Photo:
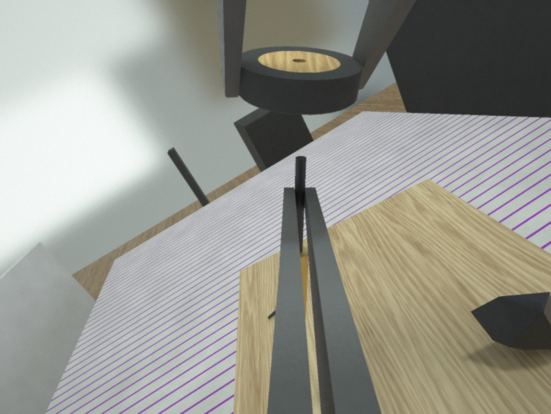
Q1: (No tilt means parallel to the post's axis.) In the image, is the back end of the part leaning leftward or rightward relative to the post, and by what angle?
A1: Rightward, 3°

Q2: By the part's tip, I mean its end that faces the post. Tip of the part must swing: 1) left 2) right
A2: 2

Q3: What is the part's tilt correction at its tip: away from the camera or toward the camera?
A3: The tip needs 9° toward the camera.

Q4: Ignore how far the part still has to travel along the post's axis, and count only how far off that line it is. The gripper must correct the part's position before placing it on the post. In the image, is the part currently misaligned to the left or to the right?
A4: To the left

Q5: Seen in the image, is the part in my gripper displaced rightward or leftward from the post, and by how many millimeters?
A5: Leftward, 2.5 mm

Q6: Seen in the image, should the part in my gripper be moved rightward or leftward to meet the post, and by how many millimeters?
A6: Rightward, 2.5 mm

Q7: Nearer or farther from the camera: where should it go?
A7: farther

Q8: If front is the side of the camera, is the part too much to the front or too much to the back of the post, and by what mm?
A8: Too much to the front, 1.9 mm.
